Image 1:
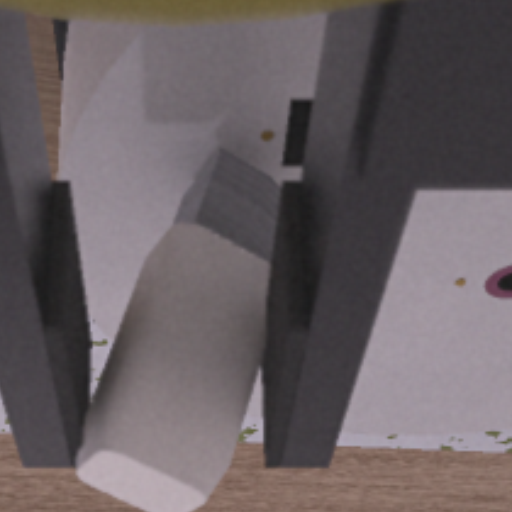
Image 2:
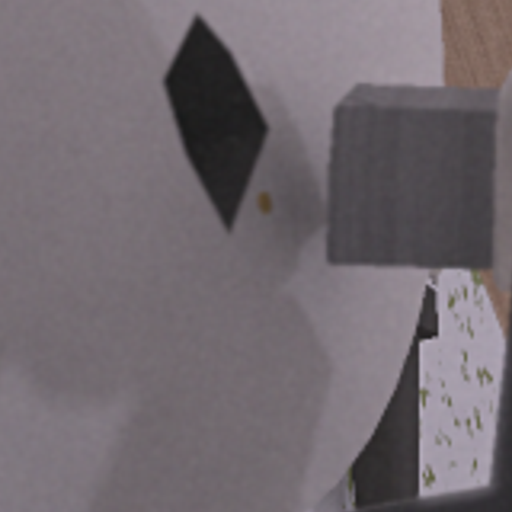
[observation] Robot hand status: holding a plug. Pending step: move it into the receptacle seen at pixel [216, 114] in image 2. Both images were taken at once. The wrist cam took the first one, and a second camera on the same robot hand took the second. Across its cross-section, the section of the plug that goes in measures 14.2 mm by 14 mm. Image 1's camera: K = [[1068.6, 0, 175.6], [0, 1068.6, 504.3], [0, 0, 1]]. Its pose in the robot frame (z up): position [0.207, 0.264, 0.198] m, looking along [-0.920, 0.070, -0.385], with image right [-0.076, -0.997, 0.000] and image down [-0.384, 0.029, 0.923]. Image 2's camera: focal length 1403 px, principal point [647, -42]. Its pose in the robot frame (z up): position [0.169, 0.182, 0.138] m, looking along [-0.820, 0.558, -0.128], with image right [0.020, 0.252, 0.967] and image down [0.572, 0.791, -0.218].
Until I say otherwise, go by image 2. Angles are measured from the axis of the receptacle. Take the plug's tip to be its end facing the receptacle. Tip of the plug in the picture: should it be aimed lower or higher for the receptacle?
lower
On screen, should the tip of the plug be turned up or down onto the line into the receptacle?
down
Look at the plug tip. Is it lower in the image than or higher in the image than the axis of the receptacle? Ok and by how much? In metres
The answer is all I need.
lower, 0.0071 m
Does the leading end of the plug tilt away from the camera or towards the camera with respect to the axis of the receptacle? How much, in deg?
towards, 8.9°
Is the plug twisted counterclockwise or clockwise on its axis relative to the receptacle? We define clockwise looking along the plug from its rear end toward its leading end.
clockwise
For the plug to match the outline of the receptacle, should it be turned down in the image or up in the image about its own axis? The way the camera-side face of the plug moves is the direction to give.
down
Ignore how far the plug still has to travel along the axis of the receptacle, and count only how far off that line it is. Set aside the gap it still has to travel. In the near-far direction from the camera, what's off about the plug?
It's too far from the camera.
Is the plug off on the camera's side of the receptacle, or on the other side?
the other side
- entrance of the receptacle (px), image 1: [334, 134]
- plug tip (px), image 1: [241, 193]
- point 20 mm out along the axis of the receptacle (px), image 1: [342, 244]
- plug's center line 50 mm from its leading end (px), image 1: [145, 470]
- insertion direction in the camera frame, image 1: [0.00, -0.92, 0.39]
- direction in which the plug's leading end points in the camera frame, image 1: [0.29, -0.88, 0.38]
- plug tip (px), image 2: [343, 167]
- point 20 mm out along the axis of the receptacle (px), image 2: [438, 65]
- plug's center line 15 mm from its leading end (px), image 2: [502, 173]
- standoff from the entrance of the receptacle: 0.0048 m
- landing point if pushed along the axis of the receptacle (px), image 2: [296, 177]
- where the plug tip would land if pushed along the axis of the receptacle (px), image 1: [240, 169]
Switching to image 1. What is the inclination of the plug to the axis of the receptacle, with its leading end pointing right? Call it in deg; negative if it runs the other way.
16.5
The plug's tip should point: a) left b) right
a
